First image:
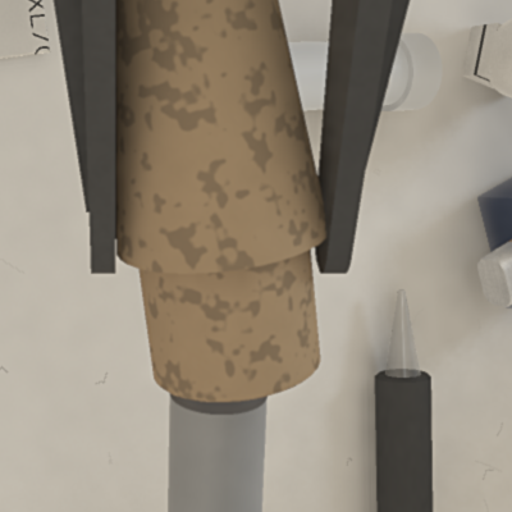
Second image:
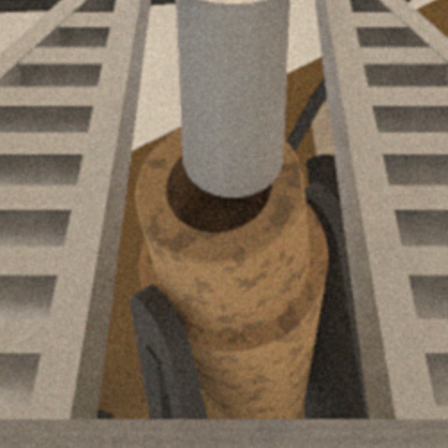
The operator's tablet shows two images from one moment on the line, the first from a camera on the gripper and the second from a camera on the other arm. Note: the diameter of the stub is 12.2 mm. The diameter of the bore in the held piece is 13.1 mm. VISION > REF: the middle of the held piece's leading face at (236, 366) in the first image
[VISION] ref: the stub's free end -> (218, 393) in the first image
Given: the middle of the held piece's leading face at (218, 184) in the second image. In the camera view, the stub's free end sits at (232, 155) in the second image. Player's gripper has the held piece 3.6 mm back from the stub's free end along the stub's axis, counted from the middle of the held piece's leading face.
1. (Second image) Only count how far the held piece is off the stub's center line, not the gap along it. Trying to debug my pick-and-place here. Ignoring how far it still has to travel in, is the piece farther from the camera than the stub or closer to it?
Closer
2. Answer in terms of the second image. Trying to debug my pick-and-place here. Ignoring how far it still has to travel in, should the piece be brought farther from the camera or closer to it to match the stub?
Farther
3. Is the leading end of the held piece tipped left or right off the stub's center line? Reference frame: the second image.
Left
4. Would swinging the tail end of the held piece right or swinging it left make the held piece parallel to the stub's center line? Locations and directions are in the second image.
Left
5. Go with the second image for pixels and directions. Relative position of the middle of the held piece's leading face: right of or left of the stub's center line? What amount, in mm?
2 mm left
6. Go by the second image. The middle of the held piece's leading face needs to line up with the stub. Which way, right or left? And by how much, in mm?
2 mm right
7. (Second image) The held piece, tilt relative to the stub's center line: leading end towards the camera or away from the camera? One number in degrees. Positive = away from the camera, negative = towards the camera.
-5.1
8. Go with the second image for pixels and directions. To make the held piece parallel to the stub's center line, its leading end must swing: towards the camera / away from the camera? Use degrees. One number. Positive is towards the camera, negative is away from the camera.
-5.1
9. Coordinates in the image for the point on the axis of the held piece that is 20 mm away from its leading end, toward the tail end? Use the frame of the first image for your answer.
(218, 211)
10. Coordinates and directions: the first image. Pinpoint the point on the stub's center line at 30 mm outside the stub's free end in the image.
(225, 157)
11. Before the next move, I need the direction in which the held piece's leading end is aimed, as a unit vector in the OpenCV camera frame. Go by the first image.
[0.13, 0.95, 0.29]
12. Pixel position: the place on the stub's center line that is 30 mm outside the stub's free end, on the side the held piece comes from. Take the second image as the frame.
(232, 300)
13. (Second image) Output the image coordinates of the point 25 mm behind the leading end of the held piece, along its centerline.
(238, 287)
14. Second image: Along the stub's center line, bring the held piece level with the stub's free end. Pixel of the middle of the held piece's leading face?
(218, 164)
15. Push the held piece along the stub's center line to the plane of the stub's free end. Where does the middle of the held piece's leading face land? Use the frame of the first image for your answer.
(235, 393)
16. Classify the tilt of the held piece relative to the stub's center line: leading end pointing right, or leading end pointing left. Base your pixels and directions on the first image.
Right
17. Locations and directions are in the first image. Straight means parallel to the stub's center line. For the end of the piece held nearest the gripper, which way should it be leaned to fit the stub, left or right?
right
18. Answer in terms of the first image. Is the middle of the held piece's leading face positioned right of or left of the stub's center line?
Right
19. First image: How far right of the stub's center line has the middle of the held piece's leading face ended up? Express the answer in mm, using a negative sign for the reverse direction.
+2
